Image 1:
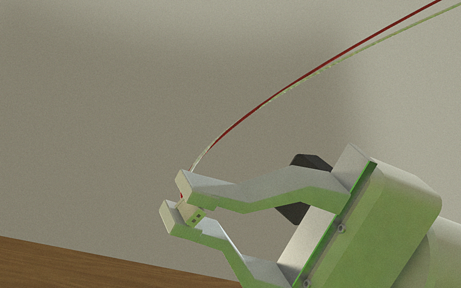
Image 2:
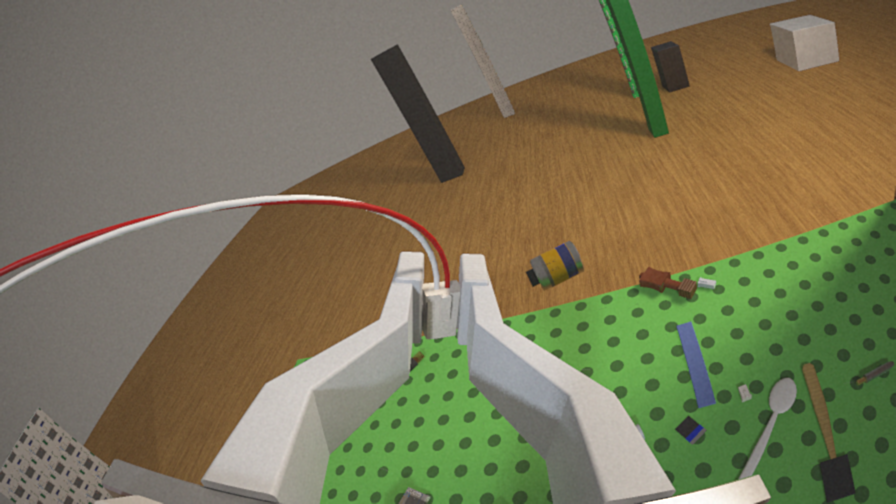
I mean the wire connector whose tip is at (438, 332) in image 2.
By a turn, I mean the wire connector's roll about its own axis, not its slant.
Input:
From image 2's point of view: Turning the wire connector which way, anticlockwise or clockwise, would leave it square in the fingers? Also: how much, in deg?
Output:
Clockwise, 18°

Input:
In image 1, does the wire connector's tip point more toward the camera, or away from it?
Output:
Toward
